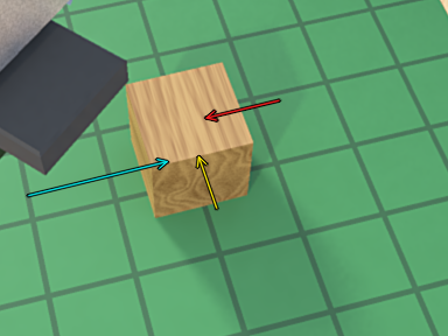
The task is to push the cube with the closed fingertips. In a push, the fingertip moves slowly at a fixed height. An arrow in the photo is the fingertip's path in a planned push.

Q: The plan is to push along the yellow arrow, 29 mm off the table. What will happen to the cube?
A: It slides along with almost no turn.
